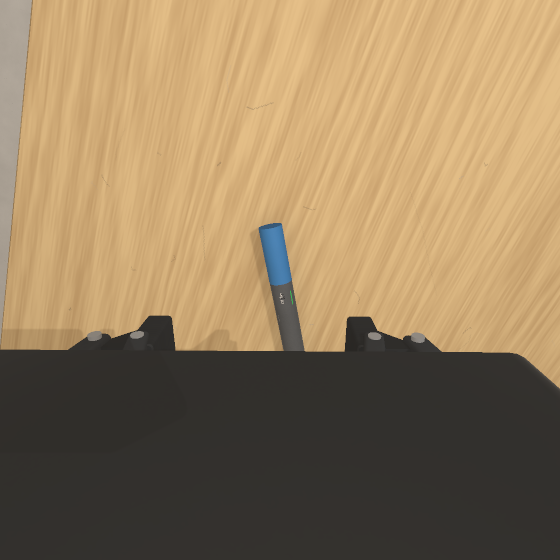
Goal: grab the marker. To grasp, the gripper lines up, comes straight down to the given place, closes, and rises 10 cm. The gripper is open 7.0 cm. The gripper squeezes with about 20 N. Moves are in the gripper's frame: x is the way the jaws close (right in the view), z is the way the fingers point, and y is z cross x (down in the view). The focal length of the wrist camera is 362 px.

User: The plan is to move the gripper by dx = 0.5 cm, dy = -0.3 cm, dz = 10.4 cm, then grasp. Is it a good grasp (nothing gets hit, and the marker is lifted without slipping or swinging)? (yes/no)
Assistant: no
